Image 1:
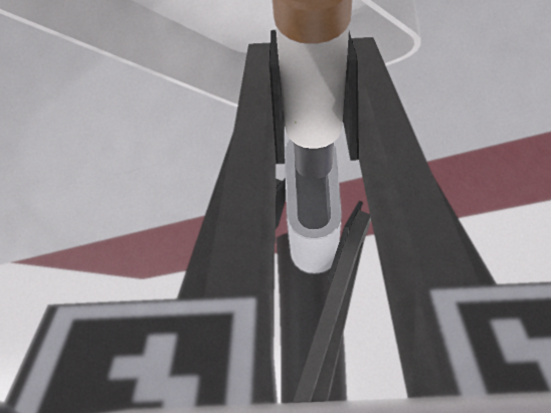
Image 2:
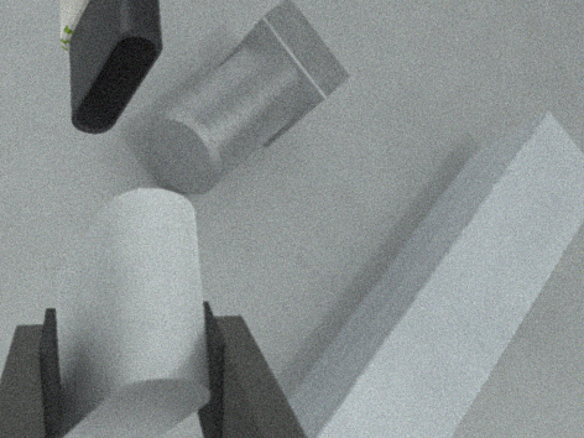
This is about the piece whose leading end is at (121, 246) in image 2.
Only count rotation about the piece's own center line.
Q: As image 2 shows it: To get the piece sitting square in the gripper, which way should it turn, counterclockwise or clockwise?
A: counterclockwise
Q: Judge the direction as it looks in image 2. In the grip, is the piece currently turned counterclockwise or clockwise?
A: clockwise
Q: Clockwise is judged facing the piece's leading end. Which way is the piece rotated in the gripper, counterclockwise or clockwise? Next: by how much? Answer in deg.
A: counterclockwise, 25.3°
